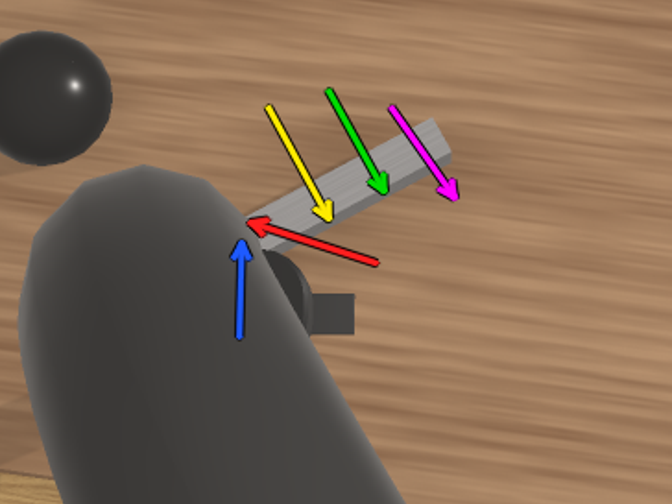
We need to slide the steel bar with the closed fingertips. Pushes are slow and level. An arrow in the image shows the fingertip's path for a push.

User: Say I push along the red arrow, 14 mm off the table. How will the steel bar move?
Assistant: It slides, and turns clockwise by about 25° (seen from above).
